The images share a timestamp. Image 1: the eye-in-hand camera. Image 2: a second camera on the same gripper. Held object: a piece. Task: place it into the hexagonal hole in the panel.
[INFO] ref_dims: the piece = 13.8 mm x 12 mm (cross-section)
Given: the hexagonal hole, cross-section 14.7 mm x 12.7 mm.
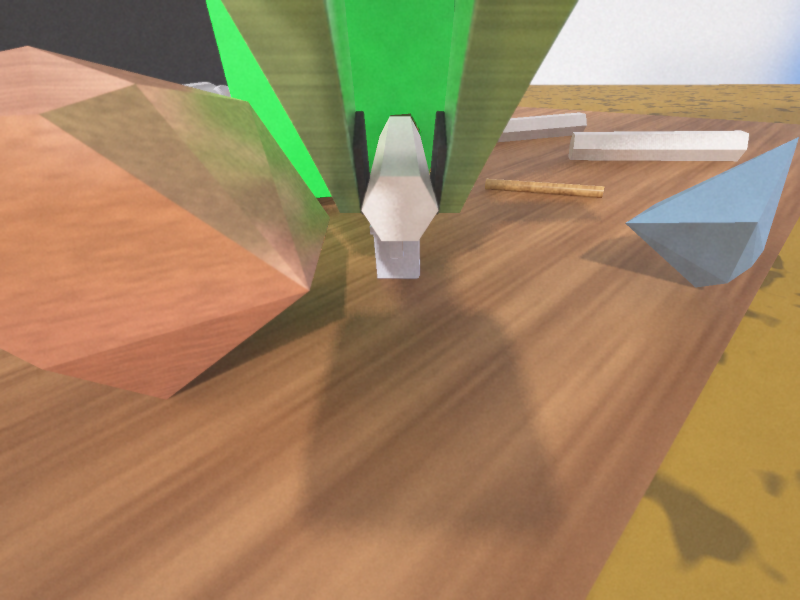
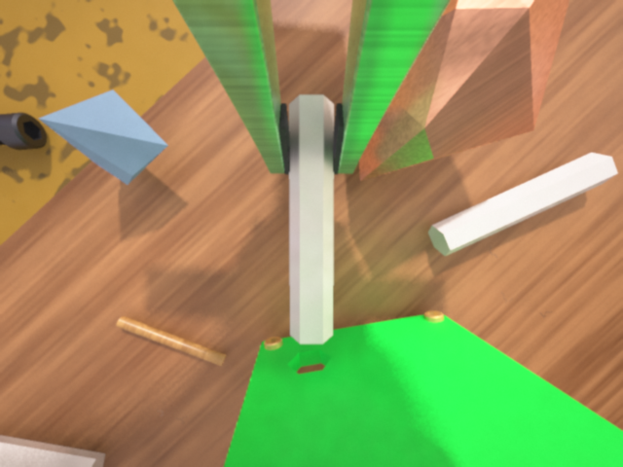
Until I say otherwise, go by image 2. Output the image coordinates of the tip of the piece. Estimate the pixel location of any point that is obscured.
[311, 334]

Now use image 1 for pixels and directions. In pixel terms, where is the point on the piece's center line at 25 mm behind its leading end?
[400, 152]

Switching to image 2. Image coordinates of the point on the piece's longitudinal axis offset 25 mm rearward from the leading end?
[311, 257]

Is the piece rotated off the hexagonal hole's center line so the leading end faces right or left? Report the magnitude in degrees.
8 degrees left

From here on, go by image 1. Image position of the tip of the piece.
[400, 136]

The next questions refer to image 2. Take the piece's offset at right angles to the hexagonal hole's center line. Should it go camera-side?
No.

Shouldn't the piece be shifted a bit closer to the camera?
No

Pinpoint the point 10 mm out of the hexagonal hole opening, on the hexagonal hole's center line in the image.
[305, 331]

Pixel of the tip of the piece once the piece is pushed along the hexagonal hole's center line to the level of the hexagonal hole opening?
[315, 361]

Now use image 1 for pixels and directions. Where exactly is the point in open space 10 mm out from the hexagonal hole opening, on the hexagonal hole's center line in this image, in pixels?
[406, 138]

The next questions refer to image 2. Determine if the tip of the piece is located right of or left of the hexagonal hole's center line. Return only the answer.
right

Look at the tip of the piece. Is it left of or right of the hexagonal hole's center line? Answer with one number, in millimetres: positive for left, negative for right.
-1.8

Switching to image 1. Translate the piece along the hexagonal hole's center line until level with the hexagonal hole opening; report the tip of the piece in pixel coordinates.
[396, 131]

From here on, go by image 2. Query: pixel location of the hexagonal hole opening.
[309, 360]

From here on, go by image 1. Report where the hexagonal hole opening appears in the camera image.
[401, 133]

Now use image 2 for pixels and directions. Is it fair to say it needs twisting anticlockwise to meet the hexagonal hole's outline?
Yes

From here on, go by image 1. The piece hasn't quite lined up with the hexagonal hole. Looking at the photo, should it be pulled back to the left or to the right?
It should be pulled back to the right.

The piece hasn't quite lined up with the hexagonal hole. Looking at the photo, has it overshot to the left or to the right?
It has overshot to the left.
